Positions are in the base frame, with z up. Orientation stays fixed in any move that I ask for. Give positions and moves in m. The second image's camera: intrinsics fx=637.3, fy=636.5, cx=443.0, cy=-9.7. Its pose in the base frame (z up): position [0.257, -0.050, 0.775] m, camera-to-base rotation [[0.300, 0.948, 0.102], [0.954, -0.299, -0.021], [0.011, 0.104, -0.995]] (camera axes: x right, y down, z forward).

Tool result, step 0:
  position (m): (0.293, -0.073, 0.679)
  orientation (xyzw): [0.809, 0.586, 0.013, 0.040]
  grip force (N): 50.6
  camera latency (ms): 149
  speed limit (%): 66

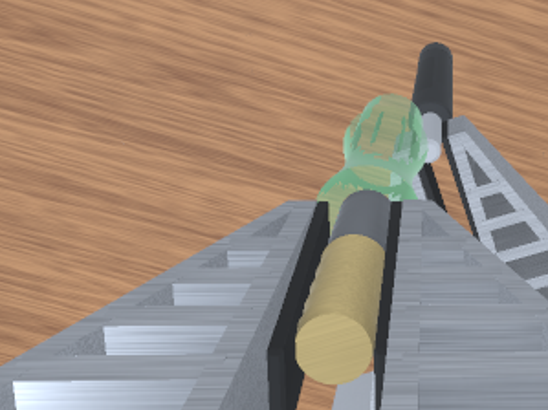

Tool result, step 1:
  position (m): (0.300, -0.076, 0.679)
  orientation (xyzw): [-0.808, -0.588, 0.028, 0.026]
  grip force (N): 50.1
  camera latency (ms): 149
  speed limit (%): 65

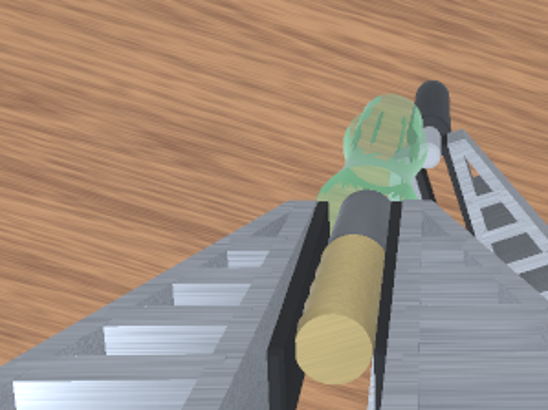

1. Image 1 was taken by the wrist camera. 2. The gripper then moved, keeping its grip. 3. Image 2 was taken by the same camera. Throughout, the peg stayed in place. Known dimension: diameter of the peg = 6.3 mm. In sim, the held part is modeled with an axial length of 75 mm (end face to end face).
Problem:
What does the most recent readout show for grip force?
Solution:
50.1 N
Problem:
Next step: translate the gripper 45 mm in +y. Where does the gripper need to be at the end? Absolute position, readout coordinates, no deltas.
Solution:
(0.300, -0.031, 0.679)
